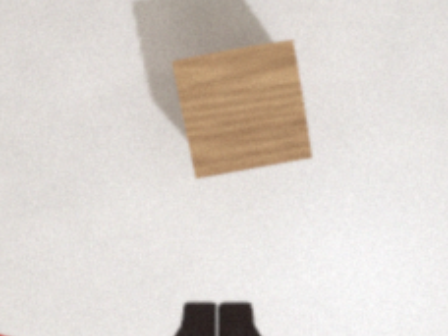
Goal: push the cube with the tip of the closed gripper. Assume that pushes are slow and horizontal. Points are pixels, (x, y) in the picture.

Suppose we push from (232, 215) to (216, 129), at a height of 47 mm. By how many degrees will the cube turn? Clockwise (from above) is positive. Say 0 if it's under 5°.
20
